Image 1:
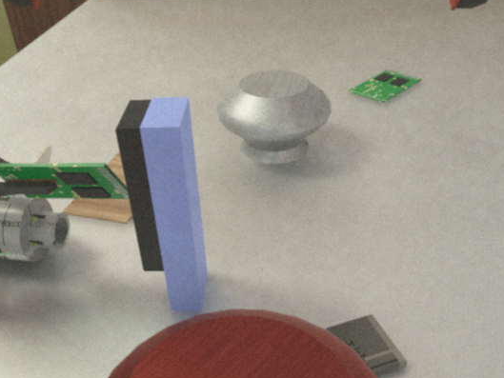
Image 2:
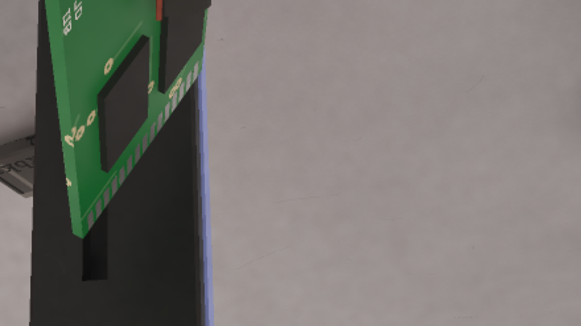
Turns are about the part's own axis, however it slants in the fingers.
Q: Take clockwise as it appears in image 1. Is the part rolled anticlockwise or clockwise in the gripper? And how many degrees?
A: 30.7 degrees anticlockwise
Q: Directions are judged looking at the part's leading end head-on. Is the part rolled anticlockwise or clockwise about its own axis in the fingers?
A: Anticlockwise
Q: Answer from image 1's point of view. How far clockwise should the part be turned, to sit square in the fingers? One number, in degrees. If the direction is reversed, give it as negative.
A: 30.7
